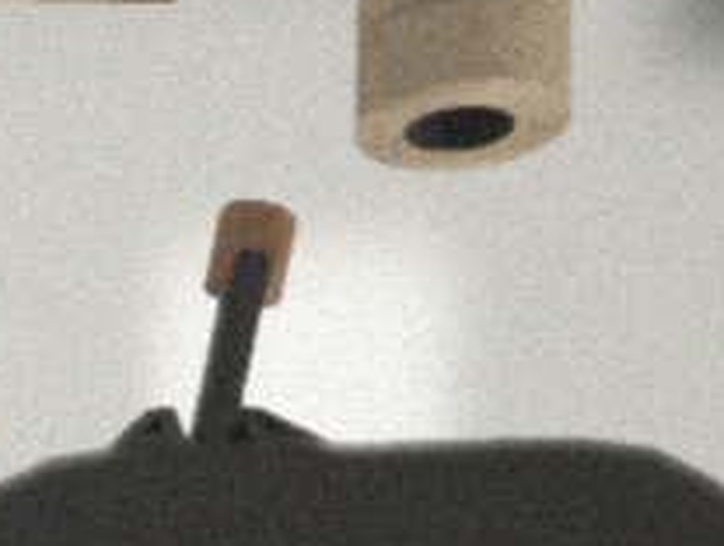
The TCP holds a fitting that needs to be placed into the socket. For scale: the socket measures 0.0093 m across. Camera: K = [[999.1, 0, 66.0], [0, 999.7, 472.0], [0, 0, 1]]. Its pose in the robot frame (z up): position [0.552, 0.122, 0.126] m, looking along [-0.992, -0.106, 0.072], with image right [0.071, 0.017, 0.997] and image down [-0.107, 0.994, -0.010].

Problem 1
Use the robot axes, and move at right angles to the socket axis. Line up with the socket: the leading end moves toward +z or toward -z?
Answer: +z

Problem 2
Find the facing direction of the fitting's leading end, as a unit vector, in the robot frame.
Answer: [0.00, -0.97, 0.24]

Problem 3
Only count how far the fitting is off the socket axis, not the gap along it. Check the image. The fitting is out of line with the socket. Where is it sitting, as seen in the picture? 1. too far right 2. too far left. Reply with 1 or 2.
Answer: 2

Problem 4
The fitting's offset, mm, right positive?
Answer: -18.3 mm

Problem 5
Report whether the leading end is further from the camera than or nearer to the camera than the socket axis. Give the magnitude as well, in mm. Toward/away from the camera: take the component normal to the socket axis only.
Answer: Further, 14.4 mm

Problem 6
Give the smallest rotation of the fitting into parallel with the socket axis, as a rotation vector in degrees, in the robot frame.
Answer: [10, 0, 0]

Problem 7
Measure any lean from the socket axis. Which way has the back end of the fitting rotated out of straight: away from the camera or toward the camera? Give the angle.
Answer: Toward the camera, 3.1°
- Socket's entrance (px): [458, 130]
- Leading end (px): [259, 215]
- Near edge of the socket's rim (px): [465, 105]
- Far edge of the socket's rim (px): [452, 152]
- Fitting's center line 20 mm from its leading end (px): [219, 395]
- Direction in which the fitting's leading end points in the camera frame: [0.23, -0.97, 0.12]
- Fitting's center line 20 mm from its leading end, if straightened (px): [252, 400]
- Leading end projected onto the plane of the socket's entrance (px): [259, 202]
